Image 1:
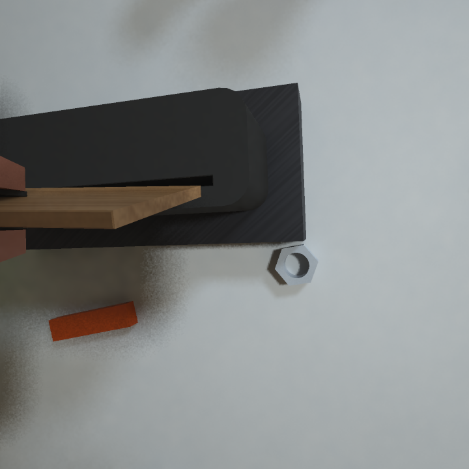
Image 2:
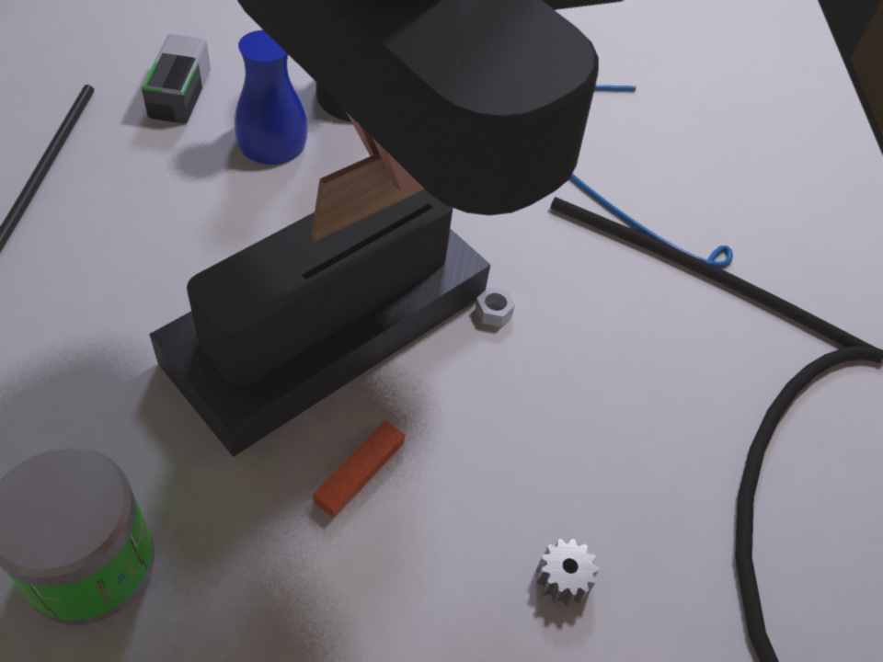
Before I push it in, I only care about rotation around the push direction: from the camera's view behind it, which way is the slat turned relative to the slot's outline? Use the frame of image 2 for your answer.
Clockwise
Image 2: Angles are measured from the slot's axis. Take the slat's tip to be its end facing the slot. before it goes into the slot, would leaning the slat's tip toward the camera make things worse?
no
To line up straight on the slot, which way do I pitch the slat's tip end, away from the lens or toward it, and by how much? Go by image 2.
Toward the lens, 9°
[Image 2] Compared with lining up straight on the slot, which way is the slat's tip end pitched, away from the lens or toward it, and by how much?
Away from the lens, 9°
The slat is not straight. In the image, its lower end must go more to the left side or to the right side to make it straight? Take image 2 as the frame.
right
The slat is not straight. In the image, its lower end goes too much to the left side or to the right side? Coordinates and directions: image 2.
left
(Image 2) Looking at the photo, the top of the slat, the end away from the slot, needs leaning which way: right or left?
left
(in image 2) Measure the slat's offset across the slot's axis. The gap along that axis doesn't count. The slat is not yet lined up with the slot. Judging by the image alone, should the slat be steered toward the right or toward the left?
Toward the left
